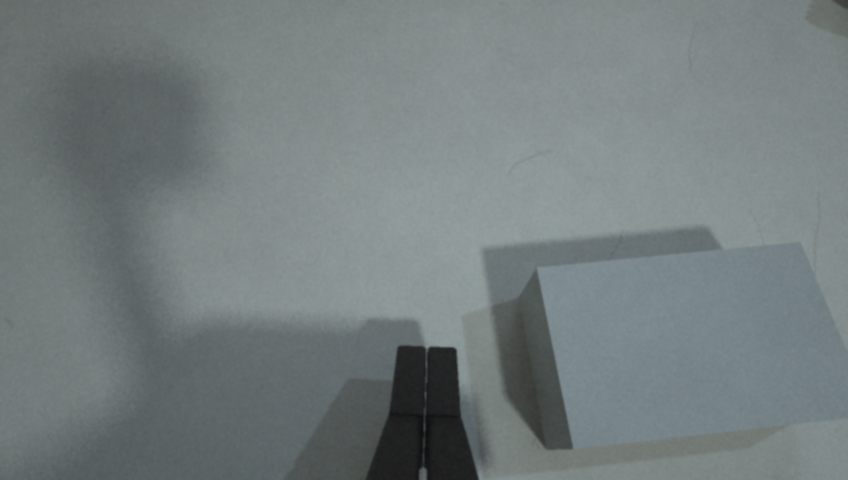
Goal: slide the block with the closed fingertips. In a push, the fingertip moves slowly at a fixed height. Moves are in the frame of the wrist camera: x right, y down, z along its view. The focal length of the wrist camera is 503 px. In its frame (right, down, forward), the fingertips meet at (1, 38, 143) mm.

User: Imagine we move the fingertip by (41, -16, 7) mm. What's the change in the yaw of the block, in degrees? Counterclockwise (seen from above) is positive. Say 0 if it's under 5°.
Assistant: -8

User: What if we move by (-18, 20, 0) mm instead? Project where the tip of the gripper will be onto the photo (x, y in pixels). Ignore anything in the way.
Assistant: (364, 442)

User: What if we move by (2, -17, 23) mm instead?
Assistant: (432, 303)
